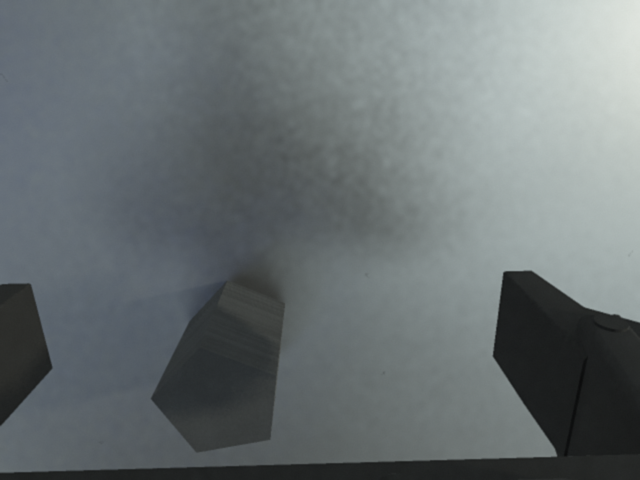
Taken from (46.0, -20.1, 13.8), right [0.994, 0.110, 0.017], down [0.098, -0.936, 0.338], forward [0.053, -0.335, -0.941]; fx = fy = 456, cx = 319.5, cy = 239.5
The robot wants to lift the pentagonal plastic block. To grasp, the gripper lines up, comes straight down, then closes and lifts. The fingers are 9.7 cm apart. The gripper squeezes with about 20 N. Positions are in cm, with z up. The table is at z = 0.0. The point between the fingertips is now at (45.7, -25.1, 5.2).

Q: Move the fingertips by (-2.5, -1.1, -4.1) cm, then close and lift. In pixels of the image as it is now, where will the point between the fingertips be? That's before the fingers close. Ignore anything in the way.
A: (198, 278)

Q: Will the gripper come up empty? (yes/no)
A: yes
